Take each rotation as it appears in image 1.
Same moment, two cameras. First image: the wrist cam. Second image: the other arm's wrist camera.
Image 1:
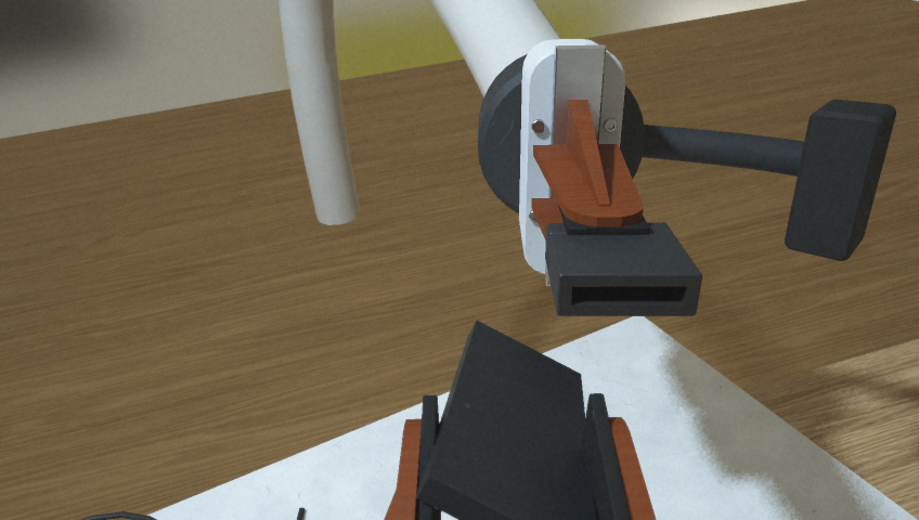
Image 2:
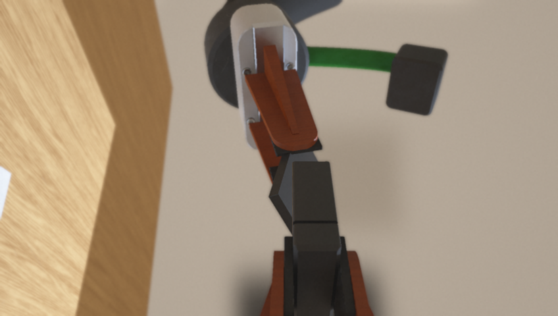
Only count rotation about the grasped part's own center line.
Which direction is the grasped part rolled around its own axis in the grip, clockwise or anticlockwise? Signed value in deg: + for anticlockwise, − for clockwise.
-27

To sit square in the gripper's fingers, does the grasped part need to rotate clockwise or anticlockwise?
Anticlockwise
